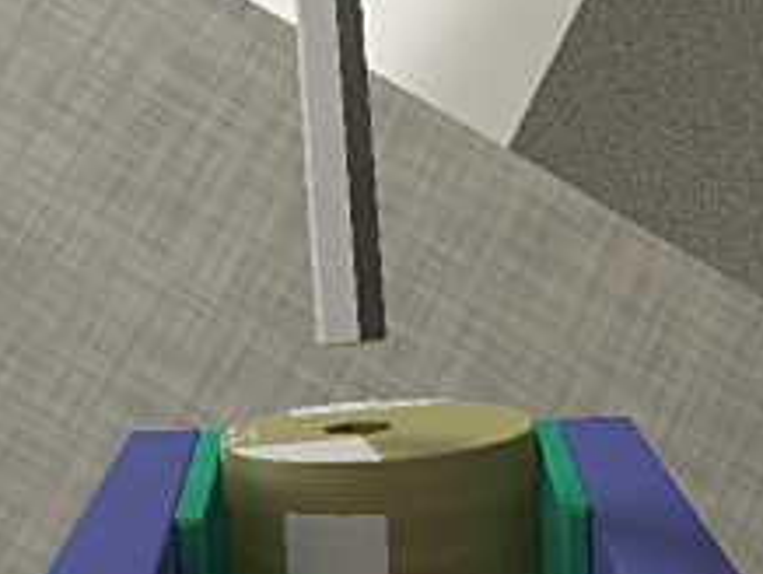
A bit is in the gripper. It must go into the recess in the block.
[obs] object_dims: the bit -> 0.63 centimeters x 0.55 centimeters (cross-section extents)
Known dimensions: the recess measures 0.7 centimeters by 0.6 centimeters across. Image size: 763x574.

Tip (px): (352, 345)
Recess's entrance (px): (359, 428)
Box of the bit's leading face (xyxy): [318, 342, 386, 347]
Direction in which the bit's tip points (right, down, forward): [0.07, 0.99, -0.11]
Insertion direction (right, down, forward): [0.06, 1.00, 0.00]
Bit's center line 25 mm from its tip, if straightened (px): (335, 56)
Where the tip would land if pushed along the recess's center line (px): (357, 436)

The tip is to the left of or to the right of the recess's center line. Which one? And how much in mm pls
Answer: Left, 0.2 mm

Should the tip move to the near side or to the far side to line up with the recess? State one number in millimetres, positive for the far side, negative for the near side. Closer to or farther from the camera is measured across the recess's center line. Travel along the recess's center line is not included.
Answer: 3.7

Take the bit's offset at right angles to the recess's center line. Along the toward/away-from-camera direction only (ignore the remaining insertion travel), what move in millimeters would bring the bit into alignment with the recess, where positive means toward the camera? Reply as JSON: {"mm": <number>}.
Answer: {"mm": -3.7}

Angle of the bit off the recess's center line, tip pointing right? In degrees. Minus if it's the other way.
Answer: 1

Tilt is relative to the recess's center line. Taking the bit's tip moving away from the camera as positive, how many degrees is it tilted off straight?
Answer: -6°

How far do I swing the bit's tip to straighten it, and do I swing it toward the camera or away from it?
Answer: 6°, away from the camera
